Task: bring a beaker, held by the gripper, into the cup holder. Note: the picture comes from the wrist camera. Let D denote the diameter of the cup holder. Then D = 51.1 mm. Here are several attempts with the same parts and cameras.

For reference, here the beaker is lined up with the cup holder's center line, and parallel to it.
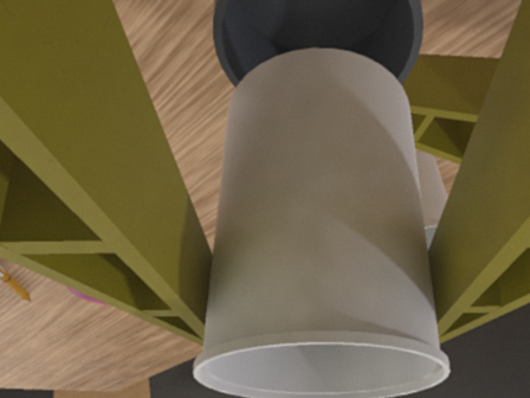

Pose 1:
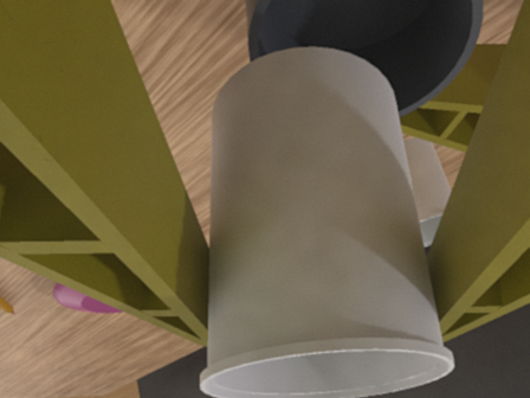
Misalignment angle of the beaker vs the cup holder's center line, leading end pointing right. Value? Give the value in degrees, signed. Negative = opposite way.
0
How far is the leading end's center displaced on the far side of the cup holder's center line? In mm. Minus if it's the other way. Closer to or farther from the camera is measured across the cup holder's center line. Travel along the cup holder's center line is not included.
6.2
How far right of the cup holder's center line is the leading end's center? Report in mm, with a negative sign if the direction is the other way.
-16.4
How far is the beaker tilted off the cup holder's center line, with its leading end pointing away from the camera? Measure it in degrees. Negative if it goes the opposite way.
0
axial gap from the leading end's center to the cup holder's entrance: 13.9 mm

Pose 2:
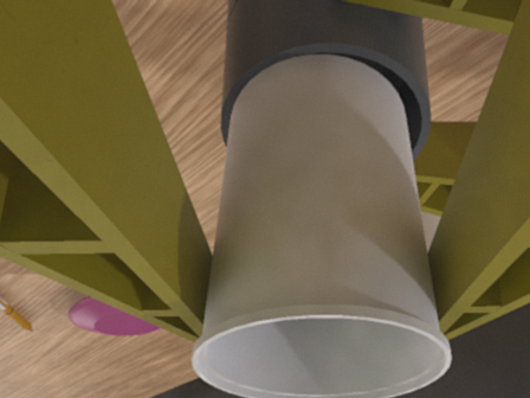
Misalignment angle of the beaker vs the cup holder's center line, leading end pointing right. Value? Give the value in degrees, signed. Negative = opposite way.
0
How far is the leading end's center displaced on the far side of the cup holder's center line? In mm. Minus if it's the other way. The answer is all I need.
-2.4
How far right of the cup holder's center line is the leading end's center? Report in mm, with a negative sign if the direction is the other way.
-2.0
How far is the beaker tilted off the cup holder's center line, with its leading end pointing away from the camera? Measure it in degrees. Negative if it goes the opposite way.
5
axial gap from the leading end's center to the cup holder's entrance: 2.0 mm

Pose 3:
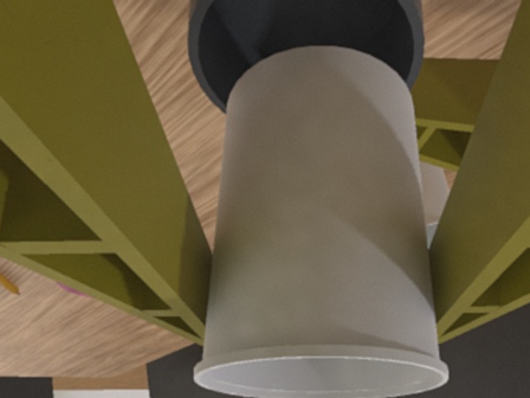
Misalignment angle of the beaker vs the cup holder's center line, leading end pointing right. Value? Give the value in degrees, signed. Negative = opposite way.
0
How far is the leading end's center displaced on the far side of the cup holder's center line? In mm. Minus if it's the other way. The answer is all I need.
6.8
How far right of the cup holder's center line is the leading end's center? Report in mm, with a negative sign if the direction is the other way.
3.2
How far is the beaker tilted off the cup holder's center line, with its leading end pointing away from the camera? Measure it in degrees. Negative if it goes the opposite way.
0
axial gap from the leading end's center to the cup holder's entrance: 10.6 mm

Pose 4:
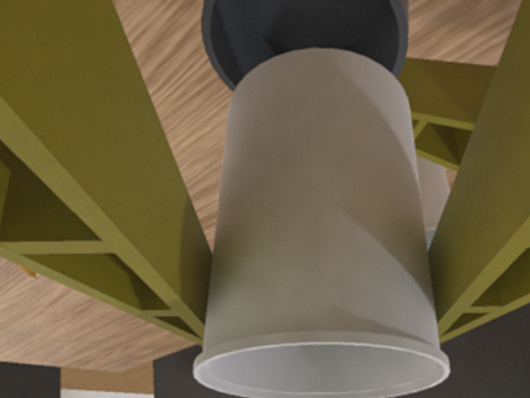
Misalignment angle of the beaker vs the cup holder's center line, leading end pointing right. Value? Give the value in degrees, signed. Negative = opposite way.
-4
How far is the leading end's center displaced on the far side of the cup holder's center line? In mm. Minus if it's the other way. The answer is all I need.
-2.2
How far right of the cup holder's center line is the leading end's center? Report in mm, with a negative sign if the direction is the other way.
5.2
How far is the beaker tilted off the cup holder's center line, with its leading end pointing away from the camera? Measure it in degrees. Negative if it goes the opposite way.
1
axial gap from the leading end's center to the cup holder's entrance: 26.7 mm

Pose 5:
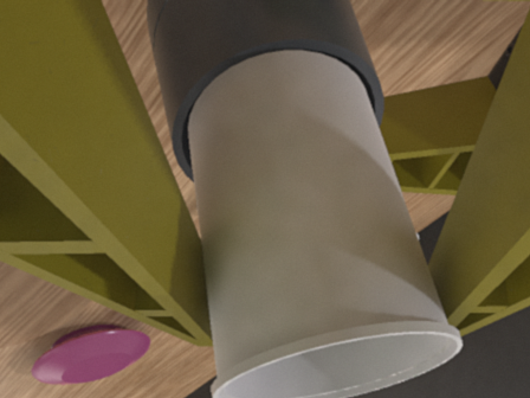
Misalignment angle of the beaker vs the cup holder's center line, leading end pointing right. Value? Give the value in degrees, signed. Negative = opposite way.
2
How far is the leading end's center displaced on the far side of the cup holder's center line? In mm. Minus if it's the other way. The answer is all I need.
-3.6
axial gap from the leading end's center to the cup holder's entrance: 1.1 mm

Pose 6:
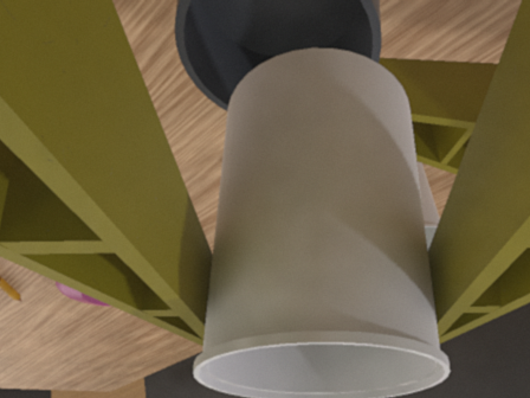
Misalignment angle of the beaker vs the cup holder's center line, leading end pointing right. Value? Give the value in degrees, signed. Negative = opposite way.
0
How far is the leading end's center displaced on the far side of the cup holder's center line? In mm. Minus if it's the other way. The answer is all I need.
-2.8
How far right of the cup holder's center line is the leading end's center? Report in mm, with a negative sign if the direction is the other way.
10.4
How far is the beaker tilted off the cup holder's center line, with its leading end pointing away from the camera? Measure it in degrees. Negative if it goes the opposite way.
0
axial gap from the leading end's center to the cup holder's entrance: 26.6 mm

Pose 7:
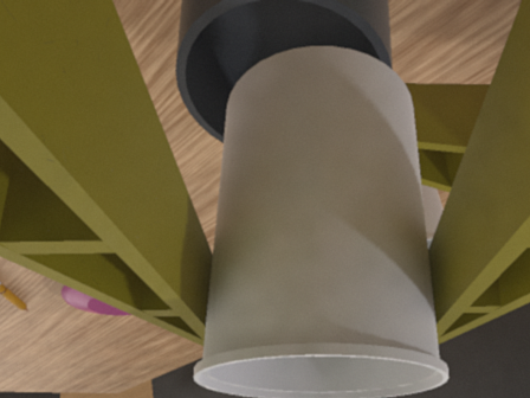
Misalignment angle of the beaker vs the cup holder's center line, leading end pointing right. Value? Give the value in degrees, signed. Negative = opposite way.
0
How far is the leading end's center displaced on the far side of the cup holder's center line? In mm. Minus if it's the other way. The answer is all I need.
-2.9
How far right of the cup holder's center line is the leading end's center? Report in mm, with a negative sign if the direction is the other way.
8.8
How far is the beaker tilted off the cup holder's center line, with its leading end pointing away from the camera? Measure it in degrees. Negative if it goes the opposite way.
-2
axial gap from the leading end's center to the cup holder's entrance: 12.0 mm
